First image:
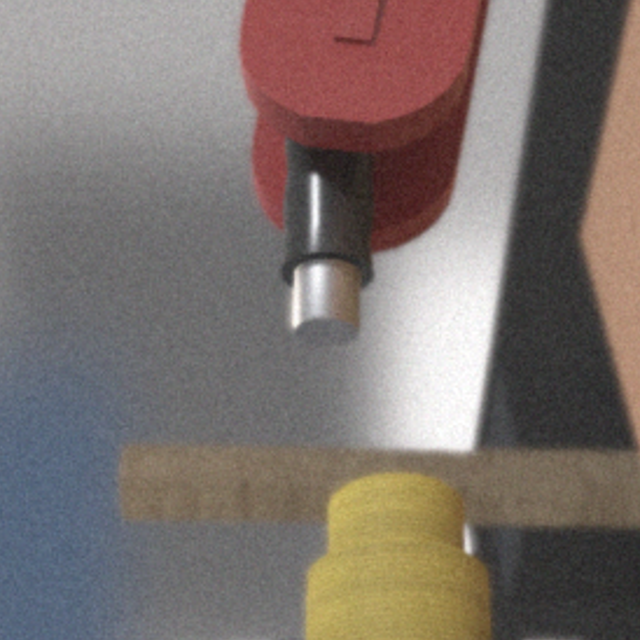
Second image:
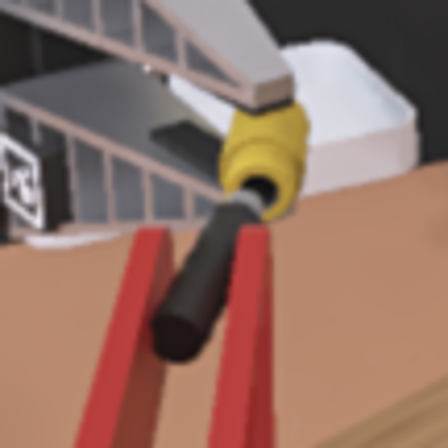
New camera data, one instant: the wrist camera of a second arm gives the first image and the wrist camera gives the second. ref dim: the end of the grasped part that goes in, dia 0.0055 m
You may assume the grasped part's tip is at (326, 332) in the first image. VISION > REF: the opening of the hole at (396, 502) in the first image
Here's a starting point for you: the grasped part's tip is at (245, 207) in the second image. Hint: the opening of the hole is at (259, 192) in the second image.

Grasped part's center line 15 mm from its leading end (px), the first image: (329, 168)
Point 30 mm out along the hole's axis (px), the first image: (392, 192)
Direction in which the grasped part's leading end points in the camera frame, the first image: [-0.01, 0.96, -0.28]
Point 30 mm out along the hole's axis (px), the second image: (240, 299)
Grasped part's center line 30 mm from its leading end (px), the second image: (180, 328)
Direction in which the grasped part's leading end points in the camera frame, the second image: [0.15, -0.39, 0.91]
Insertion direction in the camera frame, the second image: [-0.02, -0.38, 0.92]
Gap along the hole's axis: 15.1 mm
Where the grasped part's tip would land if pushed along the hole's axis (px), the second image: (254, 159)
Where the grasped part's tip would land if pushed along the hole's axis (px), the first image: (323, 499)
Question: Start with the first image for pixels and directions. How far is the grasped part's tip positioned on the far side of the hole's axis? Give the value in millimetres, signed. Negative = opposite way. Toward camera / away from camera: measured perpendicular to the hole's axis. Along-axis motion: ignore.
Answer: -0.5
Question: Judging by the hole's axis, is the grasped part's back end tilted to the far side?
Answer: No
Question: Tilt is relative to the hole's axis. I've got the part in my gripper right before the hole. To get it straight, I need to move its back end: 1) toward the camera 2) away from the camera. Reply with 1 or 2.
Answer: 2
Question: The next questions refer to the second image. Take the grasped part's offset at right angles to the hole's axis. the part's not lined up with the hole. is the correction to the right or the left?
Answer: to the right
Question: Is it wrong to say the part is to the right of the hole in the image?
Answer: Yes
